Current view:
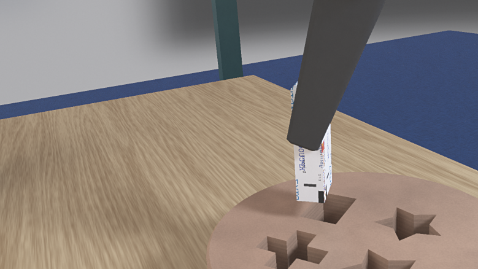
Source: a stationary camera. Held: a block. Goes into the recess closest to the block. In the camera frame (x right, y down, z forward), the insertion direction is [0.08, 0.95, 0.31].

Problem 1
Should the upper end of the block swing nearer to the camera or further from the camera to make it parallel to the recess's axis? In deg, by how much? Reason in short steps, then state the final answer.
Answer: If it were straight, the block would be seen about 63° from end-on
It's seen about 63° from end-on
Its upper end leans 63 - 63 = 0°
Final answer: 0 deg
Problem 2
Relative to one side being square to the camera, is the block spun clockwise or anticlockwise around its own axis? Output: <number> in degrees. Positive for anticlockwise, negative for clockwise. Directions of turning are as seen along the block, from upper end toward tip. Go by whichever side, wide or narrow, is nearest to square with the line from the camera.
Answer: -12
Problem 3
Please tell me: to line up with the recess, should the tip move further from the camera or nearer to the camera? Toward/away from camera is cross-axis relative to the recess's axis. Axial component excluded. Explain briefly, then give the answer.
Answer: Tip at (315, 192), recess at (328, 207)
Gap along the axis ≈ 12.3 mm
Pushed straight in, it lands at (315, 211)
Its miss has a component of 4.4 px nearer to the camera
Scale that way ≈ 0.86 px/mm
Offset = 4.4 / 0.86 = 5.1 mm
Final answer: further
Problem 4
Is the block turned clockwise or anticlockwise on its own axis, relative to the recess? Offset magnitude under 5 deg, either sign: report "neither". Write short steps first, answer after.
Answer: Across its tip, its midline runs from (303, 191) to (326, 192)
Matched to the recess, that would run from (304, 190) to (326, 194)
So it's rolled about 14° anticlockwise
Final answer: anticlockwise
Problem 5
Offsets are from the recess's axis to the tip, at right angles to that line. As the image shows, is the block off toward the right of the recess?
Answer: No
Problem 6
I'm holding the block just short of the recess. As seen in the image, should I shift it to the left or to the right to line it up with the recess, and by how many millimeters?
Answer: To the right, 7.3 mm
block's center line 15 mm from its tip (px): (313, 167)
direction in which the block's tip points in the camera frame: [0.08, 0.94, 0.33]
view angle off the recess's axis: 62 deg
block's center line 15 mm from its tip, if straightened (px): (313, 167)
